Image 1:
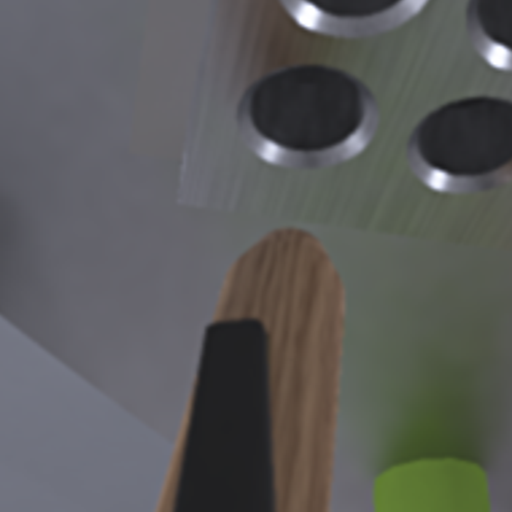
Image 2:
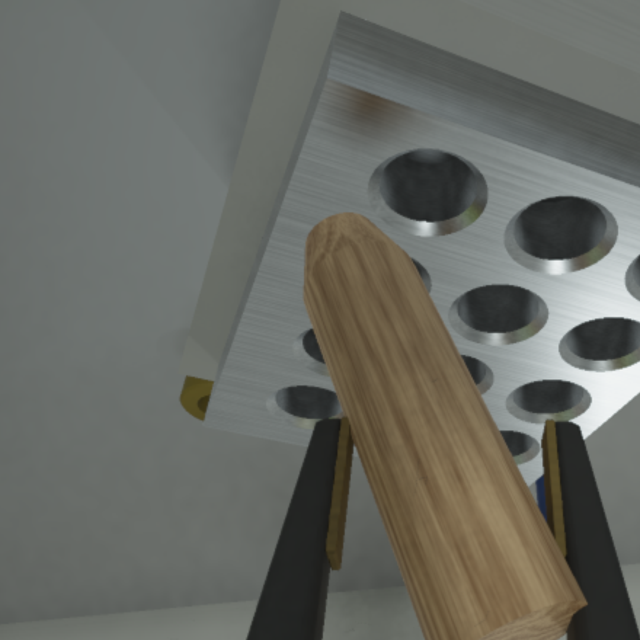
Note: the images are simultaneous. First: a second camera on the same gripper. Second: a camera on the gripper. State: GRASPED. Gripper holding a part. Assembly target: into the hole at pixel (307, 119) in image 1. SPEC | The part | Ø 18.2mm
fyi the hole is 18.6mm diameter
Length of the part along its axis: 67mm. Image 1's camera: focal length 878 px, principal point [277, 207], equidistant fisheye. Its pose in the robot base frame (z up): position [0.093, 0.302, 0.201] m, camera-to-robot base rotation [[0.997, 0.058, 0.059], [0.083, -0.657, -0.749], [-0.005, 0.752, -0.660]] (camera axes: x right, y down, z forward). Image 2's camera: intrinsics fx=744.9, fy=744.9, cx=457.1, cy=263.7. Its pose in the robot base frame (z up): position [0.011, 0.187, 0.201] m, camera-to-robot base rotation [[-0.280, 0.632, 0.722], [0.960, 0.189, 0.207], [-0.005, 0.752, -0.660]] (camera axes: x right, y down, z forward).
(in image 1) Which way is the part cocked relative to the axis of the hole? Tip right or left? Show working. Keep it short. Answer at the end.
Tip at [290, 260]
20 mm back along its center line: [277, 332]
If it were straight, that would be at [290, 370]
The difference has a component of 12.3 px left
At about 7.11 px/mm, that's 12.3 / 7.11 = 1.7 mm
Its back end leans asin(1.7 / 20) = 5° that way, so its tip points right
Answer: Right
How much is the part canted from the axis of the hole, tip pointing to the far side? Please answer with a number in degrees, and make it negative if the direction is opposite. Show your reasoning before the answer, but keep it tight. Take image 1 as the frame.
If it were straight, the part would be seen about 52° from end-on
It's seen about 30° from end-on
Its back end leans 52 - 30 = 22° to the near side, so its tip points to the far side
Answer: +22
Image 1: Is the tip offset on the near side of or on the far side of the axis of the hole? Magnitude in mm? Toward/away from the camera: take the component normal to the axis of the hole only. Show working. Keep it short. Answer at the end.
Image 1: tip at [290, 260], hole at [307, 119]
Image 2: tip at [340, 239], hole at [428, 195]
Let g be the gap along the axis, d the offset away from image 1's camera, and s the offset to the right in image 1
s ≈ -3.1 mm
In image 1 it looks 22.1 mm out along the axis: 0.68 g + 0.73 d + 0.01 s = 22.1
In image 2 it looks -14.2 mm across the axis (right is positive): -0.99 d - 0.11 s = -14.2
Solving: g = 16.8 mm, d = 14.7 mm
Answer: Far side, 14.7 mm
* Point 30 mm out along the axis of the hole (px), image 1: [311, 271]
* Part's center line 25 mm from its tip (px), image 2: [389, 353]
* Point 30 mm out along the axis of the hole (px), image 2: [422, 324]
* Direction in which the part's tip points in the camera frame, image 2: [-0.38, -0.68, 0.62]
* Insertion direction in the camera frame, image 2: [0.01, -0.75, 0.66]
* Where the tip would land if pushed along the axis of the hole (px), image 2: [350, 172]
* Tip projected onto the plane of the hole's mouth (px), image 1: [289, 182]
